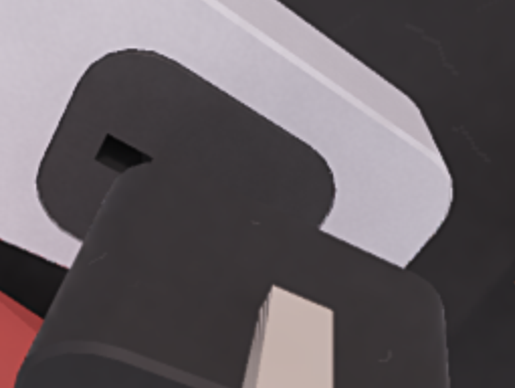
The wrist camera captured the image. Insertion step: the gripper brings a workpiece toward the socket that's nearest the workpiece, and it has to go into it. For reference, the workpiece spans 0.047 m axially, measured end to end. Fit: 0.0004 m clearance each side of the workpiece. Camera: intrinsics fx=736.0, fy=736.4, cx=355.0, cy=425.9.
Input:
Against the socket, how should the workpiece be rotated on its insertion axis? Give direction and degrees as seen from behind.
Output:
Clockwise 10°

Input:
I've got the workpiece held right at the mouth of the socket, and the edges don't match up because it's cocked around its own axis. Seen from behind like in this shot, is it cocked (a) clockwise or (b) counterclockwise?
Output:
b

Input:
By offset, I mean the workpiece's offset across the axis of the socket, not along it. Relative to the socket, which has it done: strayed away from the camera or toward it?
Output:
toward

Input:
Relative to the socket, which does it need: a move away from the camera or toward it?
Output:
away

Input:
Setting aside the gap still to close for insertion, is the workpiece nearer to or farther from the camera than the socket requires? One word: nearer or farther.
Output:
nearer

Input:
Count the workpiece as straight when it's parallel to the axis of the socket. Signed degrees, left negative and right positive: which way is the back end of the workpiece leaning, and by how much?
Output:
-11°

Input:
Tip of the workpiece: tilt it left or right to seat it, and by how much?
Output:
Left by 11°

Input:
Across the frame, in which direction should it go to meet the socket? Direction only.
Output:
left

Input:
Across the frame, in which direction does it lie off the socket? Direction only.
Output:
right
